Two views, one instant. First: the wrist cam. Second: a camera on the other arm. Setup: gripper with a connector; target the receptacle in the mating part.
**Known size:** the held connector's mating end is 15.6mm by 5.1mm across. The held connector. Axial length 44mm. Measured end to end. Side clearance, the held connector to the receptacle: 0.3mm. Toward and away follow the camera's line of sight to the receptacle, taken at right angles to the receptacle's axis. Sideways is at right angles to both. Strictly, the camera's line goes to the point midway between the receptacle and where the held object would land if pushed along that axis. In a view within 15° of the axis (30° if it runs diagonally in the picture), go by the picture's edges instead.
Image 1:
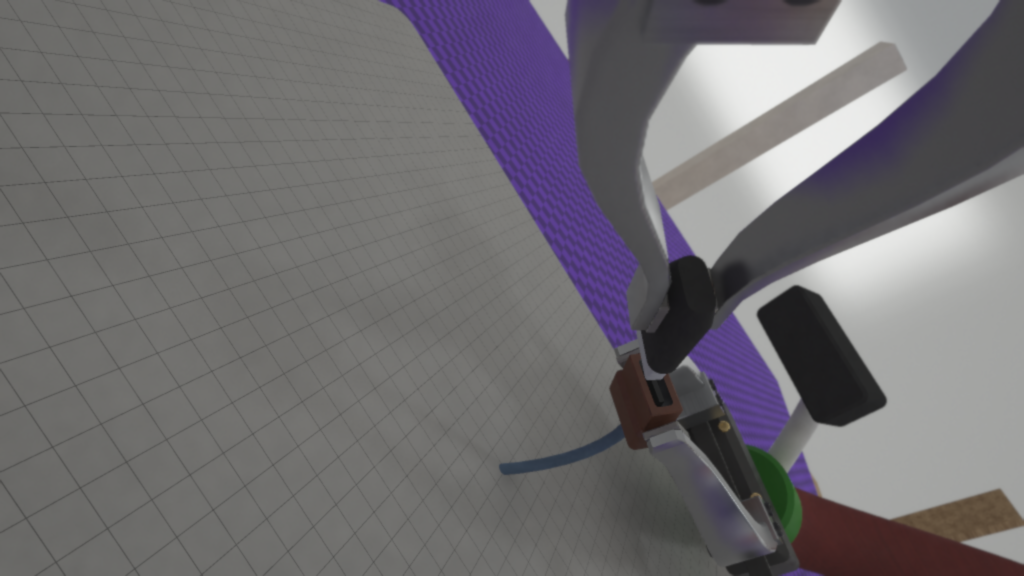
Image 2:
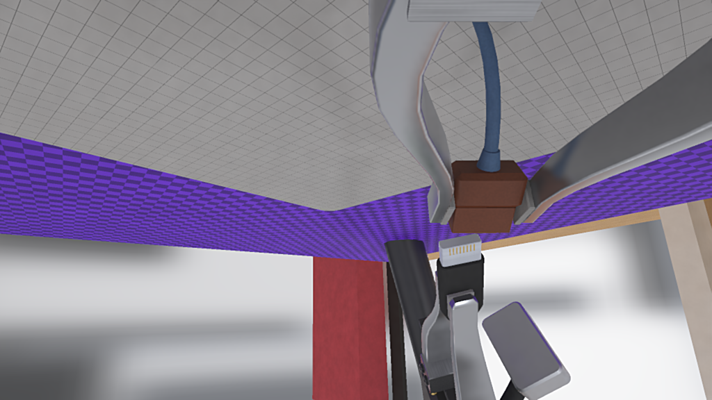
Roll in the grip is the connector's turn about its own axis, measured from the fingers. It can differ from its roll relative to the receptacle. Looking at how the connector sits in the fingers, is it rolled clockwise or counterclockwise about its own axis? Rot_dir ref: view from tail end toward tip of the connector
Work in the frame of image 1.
Counterclockwise

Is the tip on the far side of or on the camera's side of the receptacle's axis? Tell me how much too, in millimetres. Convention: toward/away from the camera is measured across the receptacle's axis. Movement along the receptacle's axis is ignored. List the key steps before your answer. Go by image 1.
Image 1: tip at (649, 354), receptacle at (655, 381)
Image 2: tip at (459, 241), receptacle at (477, 225)
Let g be the gap along the axis, d the offset away from image 1's camera, and s the offset to the right in image 1
s ≈ -5.3 mm
In image 1 it looks 5.9 mm out along the axis: 0.54 g + 0.84 d + 0.02 s = 5.9
In image 2 it looks 7.1 mm out along the axis: 0.83 g + 0.5 d + 0.24 s = 7.1
Solving: g = 9.4 mm, d = 1.1 mm
Answer: 1.1 mm to the far side

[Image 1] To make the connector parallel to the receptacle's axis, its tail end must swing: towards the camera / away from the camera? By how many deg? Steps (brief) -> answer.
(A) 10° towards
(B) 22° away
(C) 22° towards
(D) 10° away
If it were straight, the connector would be seen about 35° from end-on
It's seen about 25° from end-on
Its tail end leans 35 - 25 = 10° towards the camera, so its tip points away from the camera
Answer: D

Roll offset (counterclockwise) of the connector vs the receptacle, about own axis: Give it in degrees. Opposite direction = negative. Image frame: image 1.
-6

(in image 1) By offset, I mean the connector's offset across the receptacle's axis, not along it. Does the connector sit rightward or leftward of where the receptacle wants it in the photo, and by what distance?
Leftward, 5.3 mm

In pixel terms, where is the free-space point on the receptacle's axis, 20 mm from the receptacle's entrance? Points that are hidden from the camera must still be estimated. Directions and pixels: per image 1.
(675, 346)

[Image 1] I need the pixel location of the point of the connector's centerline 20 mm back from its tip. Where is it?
(667, 326)

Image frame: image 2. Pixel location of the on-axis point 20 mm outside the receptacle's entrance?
(469, 267)

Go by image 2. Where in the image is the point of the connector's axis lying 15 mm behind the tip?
(460, 268)

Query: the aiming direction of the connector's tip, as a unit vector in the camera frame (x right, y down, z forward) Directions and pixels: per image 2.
[-0.17, -0.79, -0.58]

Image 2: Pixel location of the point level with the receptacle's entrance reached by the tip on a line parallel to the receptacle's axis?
(463, 220)

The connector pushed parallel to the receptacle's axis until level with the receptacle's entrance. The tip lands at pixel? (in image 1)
(640, 370)
